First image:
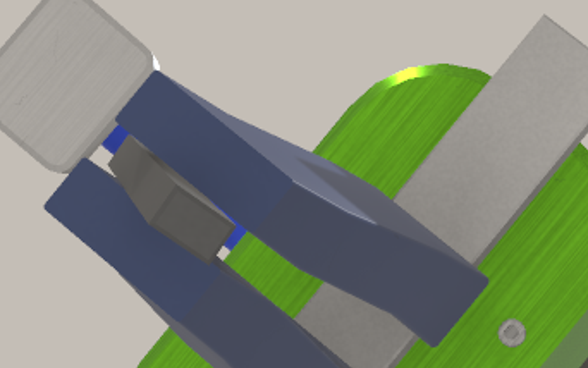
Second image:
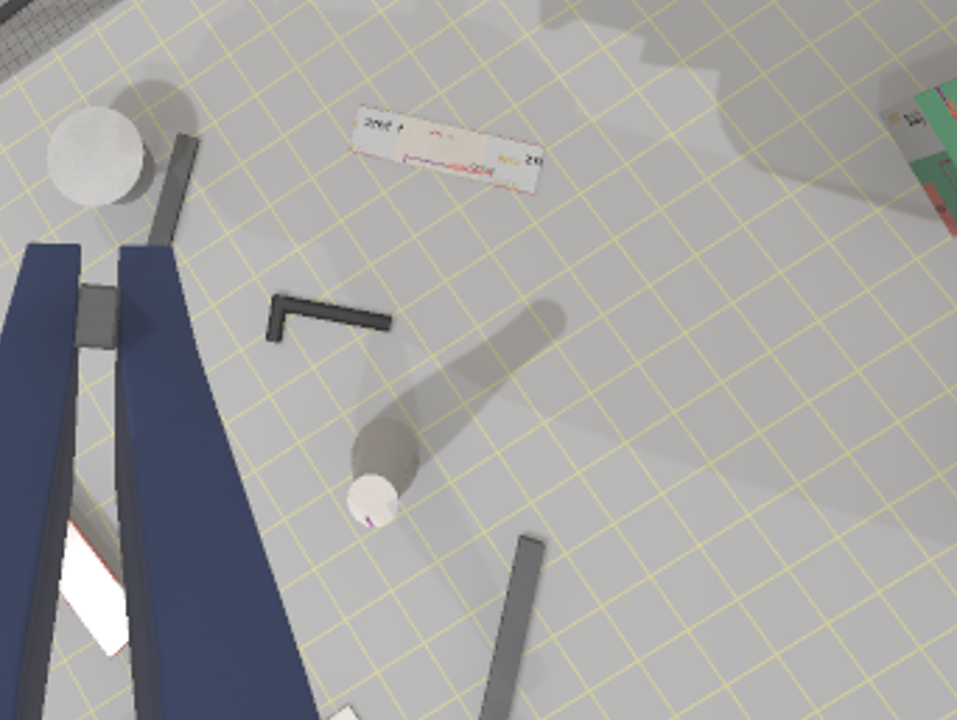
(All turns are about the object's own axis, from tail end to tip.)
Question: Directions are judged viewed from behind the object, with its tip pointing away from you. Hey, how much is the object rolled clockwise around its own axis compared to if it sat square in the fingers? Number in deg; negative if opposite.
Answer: 4
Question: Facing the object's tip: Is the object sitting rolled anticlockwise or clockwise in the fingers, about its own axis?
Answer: Anticlockwise
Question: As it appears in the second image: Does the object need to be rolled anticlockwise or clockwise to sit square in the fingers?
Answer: Anticlockwise
